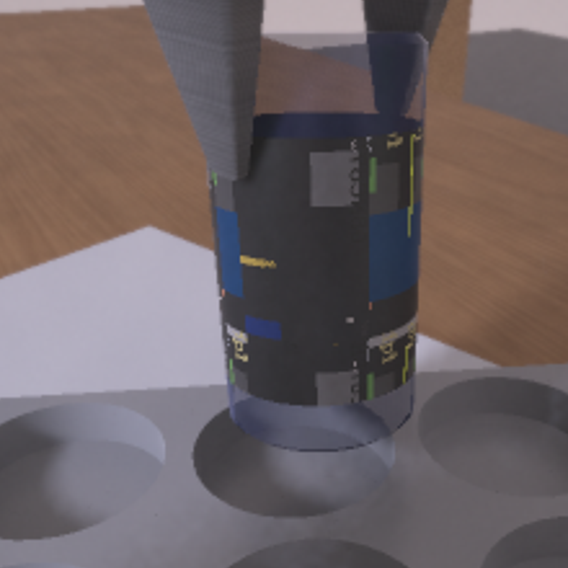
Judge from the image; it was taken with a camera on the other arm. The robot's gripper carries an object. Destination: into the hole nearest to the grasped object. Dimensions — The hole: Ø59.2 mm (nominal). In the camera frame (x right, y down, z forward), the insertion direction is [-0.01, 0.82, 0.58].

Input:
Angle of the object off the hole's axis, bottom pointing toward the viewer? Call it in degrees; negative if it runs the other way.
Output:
8
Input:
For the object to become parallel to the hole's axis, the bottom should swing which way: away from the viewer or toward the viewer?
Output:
Away
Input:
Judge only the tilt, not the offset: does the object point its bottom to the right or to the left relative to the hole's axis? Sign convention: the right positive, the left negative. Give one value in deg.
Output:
1
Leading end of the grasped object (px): [322, 408]
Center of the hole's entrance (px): [294, 446]
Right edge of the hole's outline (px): [394, 443]
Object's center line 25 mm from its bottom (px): [320, 325]
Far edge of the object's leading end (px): [320, 372]
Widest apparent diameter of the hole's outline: 203 px
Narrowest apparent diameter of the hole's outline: 127 px
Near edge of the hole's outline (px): [294, 517]
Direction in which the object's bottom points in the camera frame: [0.00, 0.89, 0.46]
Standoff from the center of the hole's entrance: 14.3 mm
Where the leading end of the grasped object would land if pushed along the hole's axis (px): [322, 447]
